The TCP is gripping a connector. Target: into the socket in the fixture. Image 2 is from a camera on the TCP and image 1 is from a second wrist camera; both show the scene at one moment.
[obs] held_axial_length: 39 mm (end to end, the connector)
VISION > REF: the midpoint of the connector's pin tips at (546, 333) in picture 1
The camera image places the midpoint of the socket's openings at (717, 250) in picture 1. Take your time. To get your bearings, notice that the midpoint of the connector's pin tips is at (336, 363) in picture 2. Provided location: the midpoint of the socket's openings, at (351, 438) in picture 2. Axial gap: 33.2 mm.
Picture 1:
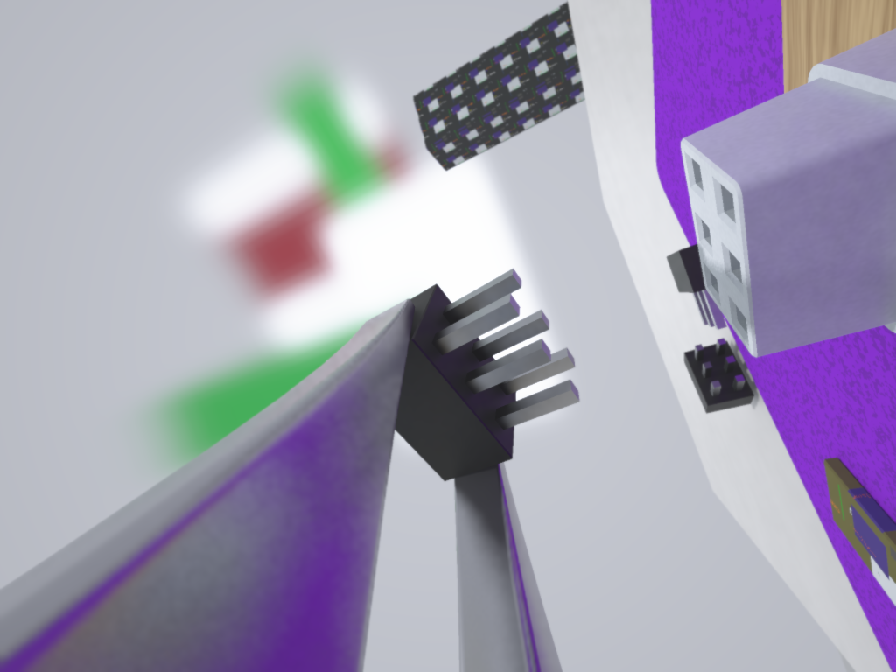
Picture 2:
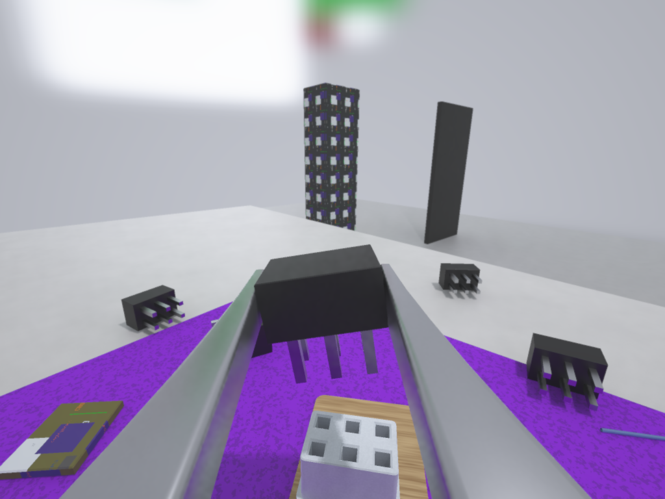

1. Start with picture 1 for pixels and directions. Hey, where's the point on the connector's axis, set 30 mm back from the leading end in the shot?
(436, 384)

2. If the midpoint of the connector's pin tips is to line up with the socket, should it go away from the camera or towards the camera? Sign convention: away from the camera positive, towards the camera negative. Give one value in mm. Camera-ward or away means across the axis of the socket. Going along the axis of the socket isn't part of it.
-4

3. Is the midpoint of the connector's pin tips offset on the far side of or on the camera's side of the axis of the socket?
Far side

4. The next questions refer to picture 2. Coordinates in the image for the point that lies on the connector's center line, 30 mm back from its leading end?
(322, 286)

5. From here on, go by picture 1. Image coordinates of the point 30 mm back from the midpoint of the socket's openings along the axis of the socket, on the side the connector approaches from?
(551, 307)

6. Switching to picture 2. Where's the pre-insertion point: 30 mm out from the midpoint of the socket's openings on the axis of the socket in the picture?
(353, 373)

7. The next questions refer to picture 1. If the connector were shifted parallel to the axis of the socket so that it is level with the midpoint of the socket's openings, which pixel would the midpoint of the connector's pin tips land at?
(721, 277)

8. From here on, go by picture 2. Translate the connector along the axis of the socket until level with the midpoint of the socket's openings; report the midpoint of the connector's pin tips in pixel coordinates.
(335, 436)

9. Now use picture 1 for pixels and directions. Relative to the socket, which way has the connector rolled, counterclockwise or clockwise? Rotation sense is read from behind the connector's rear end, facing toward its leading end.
Counterclockwise

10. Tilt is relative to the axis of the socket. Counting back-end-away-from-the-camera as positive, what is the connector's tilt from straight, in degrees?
5.9 degrees

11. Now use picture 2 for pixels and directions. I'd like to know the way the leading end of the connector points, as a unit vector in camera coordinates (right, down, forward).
[0.16, 0.95, 0.26]

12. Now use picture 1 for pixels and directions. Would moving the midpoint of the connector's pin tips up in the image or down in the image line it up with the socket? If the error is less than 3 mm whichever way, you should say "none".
Up

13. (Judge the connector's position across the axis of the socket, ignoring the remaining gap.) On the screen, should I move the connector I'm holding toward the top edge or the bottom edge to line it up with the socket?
top

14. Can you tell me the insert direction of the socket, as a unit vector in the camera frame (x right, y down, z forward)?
[0.88, -0.31, -0.37]

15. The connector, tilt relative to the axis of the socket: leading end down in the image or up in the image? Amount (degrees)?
Up, 7.3 degrees

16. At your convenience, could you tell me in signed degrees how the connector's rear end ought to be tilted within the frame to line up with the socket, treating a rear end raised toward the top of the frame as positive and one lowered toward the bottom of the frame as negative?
+7.3°

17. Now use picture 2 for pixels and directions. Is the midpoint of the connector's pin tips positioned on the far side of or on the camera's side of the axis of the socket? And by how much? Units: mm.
Far side, 1 mm
